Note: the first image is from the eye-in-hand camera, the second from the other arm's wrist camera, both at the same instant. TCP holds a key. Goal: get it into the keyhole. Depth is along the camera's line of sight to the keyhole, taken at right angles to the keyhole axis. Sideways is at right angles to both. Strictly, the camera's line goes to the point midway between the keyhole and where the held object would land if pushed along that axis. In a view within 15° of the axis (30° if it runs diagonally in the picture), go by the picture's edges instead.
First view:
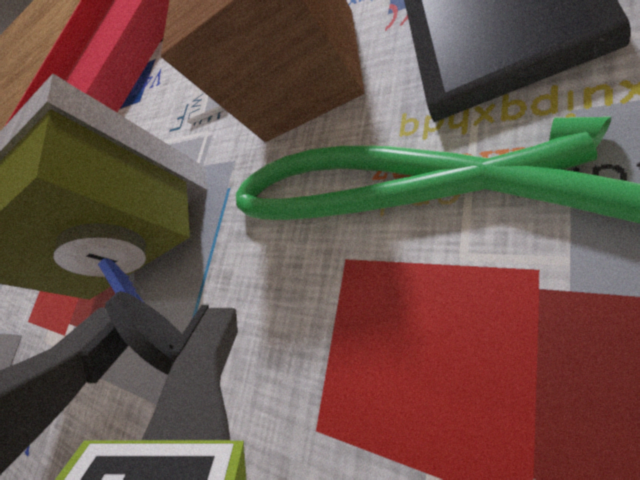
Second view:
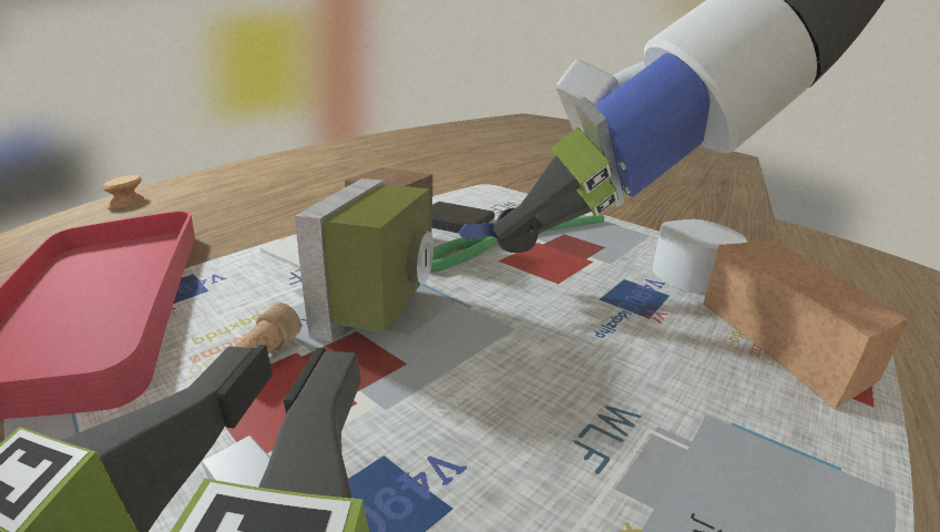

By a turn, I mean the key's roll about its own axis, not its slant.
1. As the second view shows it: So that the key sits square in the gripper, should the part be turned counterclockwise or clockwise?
counterclockwise
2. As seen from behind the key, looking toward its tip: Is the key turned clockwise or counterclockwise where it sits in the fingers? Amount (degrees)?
24° counterclockwise
